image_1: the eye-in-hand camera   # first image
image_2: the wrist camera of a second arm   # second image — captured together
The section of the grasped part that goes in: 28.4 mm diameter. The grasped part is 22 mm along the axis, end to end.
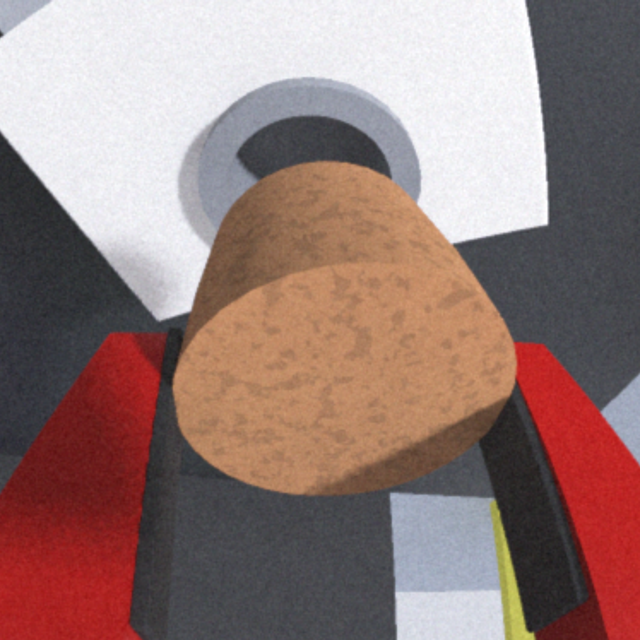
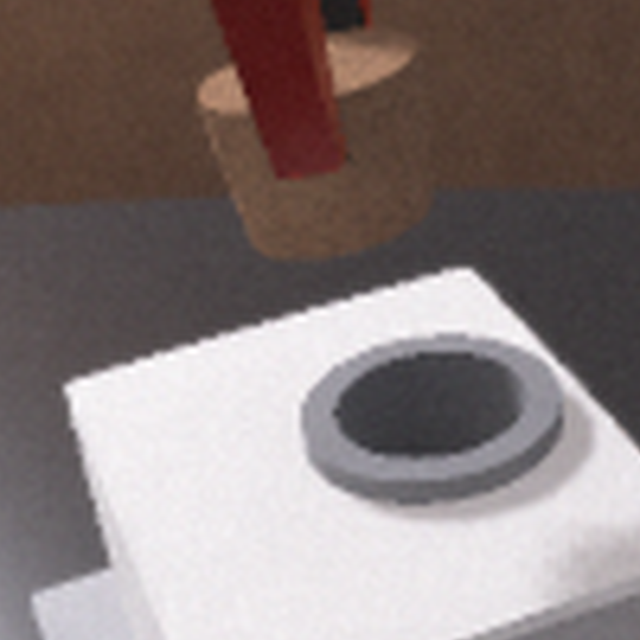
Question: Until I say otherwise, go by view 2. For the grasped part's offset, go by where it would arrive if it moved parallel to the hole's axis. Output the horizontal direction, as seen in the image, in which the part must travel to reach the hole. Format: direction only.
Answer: right
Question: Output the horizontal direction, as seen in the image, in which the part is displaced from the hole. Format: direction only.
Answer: left
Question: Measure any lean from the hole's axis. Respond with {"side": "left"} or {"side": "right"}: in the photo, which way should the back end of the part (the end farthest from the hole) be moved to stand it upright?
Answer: {"side": "right"}
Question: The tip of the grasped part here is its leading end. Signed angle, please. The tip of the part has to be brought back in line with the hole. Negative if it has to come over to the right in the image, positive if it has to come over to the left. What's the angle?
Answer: 6.0°
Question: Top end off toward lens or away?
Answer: away
